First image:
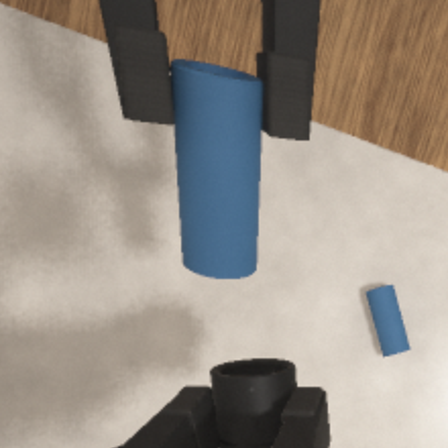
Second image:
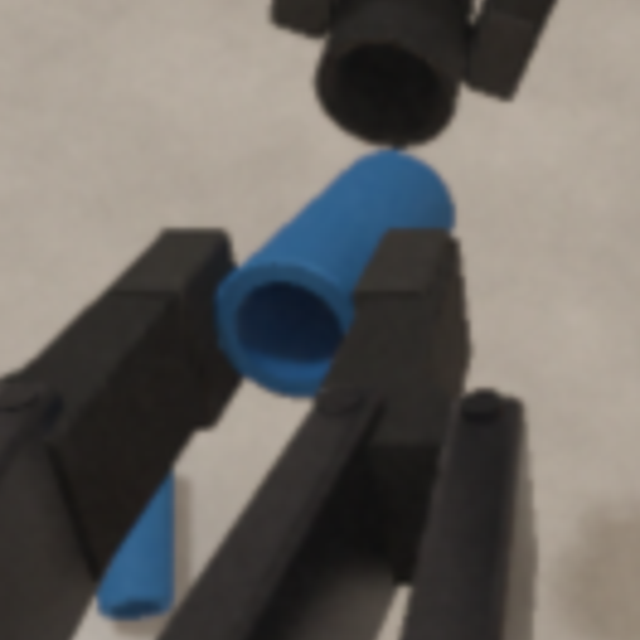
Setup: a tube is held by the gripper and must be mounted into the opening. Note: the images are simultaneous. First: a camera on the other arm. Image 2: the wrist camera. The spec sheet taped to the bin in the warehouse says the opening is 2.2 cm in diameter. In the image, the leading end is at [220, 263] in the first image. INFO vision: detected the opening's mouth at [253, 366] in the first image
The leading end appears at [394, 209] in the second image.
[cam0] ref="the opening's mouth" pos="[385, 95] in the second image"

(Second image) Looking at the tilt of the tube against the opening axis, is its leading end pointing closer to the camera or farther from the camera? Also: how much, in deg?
farther, 20.1°
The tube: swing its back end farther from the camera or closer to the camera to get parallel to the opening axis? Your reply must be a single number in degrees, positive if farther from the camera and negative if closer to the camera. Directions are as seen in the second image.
20.1
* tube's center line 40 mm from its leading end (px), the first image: [218, 113]
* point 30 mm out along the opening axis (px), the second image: [359, 199]
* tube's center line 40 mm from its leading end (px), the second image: [313, 304]
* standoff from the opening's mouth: 32.7 mm
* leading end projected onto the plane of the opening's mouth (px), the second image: [419, 95]
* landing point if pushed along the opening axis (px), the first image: [232, 368]
